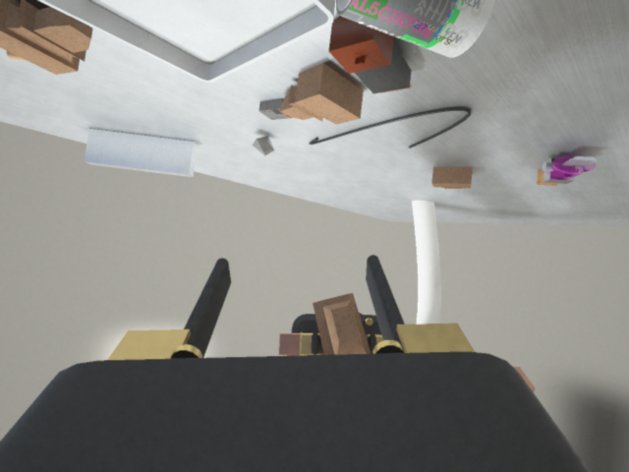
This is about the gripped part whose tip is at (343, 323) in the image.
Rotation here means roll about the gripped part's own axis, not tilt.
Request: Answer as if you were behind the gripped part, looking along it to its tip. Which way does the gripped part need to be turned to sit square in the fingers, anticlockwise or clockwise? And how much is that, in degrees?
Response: Anticlockwise, 15°
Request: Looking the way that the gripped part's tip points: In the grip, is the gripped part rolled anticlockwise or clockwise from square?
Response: Clockwise
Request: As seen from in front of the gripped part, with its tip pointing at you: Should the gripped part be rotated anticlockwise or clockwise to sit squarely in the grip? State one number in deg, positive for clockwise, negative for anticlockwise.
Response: 15
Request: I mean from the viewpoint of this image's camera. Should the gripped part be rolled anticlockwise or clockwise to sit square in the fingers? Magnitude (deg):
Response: Clockwise, 15°
